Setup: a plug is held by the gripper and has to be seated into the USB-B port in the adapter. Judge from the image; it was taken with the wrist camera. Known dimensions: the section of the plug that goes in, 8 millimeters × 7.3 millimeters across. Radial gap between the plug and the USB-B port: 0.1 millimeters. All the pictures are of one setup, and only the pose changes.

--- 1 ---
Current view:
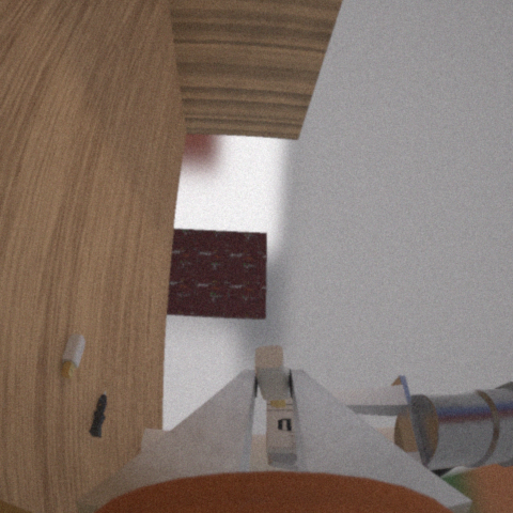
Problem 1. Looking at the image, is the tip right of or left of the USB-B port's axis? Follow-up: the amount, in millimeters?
4 mm left
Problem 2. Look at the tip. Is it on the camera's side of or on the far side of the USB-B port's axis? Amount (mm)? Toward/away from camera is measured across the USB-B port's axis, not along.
1 mm to the camera's side

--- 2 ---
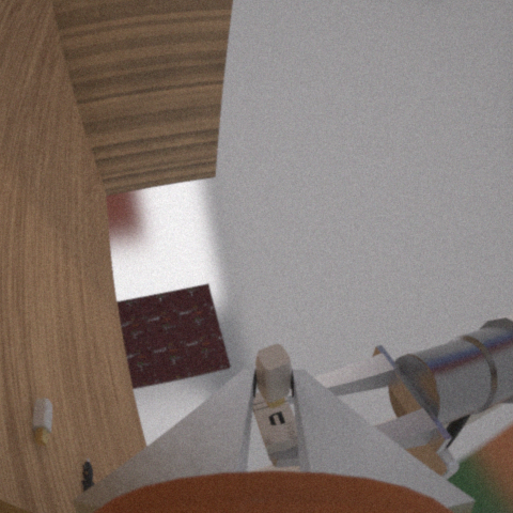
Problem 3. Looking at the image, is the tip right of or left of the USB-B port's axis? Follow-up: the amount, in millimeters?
1 mm right
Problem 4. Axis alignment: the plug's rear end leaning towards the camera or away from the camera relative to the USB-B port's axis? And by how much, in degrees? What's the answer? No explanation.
7 deg towards
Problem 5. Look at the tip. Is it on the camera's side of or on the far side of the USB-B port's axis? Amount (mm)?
2 mm to the far side
